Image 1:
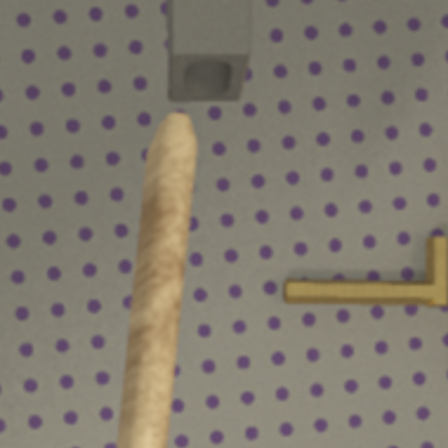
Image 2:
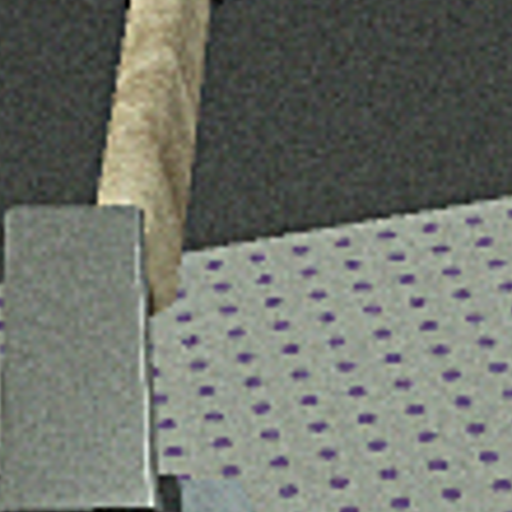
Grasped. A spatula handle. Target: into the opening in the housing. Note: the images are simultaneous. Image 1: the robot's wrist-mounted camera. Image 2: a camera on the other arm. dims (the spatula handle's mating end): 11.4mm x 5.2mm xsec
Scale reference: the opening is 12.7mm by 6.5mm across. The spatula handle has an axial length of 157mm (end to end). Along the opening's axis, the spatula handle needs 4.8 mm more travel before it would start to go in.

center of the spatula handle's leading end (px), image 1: [174, 121]
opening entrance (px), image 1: [207, 79]
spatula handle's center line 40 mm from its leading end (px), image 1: [145, 402]
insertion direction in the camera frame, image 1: [-0.01, -1.00, 0.06]
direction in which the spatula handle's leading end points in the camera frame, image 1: [0.10, -0.99, 0.07]
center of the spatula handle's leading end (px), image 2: [131, 288]
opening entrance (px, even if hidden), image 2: [75, 294]
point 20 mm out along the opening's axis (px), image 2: [73, 158]
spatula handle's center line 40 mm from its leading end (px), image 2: [166, 38]
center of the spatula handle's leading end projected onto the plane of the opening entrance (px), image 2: [132, 323]
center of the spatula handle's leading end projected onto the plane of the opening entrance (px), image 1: [174, 88]

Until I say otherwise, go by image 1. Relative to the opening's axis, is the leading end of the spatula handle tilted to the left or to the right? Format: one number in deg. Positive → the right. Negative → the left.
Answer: +6

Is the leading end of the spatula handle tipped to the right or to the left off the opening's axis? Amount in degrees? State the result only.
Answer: right, 6°

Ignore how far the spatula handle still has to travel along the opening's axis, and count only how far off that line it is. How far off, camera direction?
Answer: 3 mm too far from the camera.

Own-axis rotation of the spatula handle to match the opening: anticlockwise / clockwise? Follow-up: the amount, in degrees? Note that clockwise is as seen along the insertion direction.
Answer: anticlockwise, 16°

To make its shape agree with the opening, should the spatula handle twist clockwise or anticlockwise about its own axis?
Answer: anticlockwise

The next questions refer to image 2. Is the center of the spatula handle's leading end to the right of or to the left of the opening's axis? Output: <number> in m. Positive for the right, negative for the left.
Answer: +0.004

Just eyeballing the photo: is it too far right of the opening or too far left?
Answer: It's too far right.
